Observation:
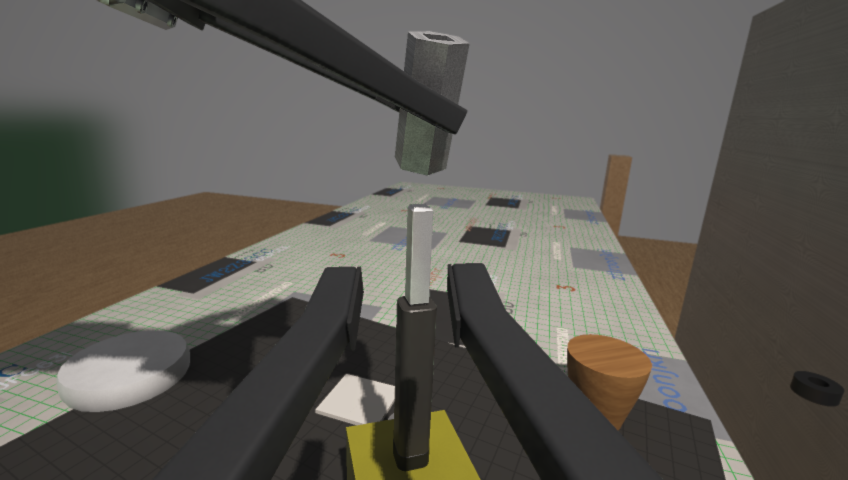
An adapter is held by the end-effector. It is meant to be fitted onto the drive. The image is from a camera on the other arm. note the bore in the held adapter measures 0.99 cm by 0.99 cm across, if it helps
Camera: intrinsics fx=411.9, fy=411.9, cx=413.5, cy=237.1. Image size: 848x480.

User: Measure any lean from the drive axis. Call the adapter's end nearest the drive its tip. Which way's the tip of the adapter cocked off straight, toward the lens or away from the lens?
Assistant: Away
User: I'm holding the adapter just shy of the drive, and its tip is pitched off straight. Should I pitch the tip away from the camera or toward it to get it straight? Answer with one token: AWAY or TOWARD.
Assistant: TOWARD
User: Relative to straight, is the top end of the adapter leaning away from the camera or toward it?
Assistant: It leans 18 degrees toward the camera.
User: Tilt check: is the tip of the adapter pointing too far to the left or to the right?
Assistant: left
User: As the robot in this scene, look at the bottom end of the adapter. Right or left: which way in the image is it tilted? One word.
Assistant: left
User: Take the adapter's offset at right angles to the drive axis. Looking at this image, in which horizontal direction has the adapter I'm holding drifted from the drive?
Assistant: To the left.
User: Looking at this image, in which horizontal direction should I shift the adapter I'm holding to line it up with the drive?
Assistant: To the right.
